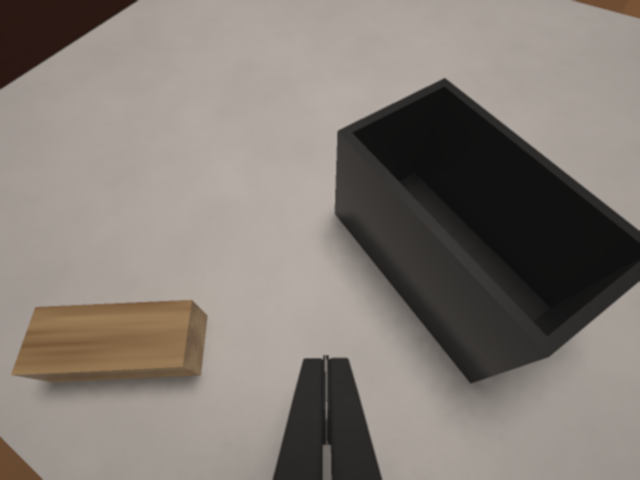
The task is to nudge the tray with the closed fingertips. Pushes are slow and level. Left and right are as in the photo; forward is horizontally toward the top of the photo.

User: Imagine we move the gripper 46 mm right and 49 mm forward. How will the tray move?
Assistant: It slides along with almost no turn.

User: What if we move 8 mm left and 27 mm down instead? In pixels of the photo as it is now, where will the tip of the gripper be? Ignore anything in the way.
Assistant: [306, 381]

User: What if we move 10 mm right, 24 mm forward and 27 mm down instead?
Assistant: [349, 318]

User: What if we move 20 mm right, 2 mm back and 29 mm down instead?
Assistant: [379, 388]

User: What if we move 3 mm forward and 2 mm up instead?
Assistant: [325, 359]

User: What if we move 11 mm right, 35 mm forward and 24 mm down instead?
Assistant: [351, 291]
